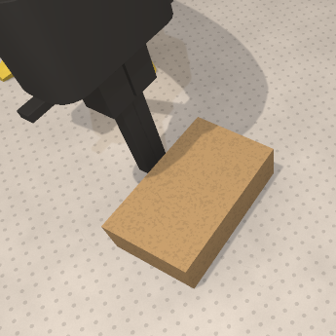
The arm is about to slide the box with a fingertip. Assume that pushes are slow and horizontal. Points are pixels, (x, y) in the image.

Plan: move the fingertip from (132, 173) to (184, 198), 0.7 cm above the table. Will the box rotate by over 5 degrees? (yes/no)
no
